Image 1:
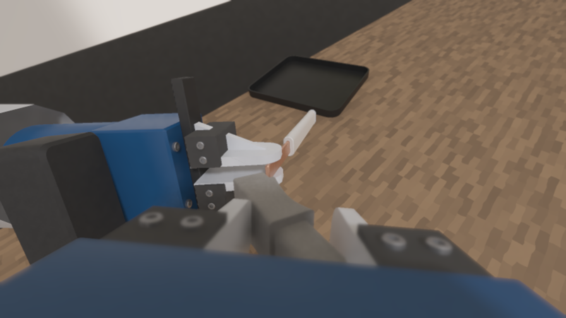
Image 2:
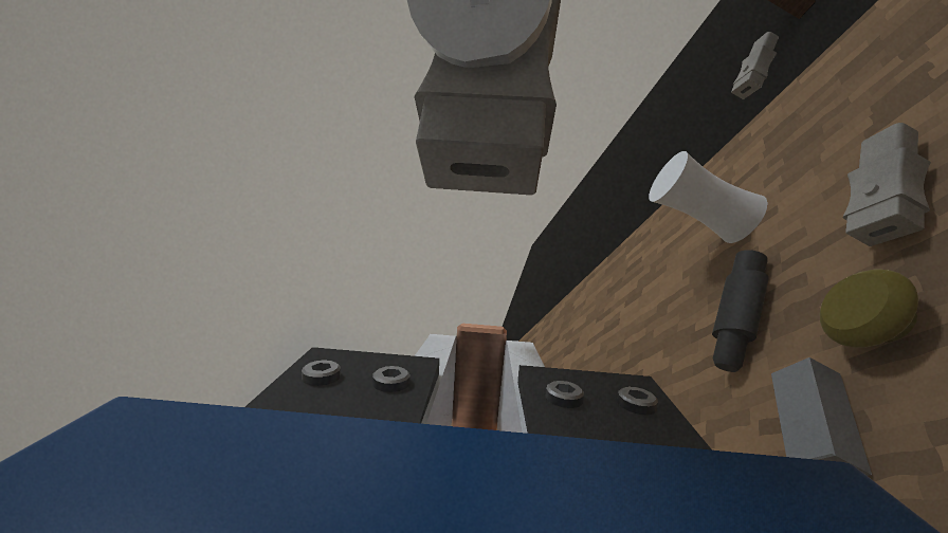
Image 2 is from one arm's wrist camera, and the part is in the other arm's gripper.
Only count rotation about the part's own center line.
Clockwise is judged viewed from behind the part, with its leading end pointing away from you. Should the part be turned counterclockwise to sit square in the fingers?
no
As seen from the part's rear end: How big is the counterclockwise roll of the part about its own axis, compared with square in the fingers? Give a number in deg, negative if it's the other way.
4
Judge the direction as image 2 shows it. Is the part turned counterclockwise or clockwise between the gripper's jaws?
clockwise
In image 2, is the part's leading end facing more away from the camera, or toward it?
toward
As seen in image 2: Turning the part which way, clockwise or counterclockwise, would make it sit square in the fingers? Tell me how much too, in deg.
4° counterclockwise
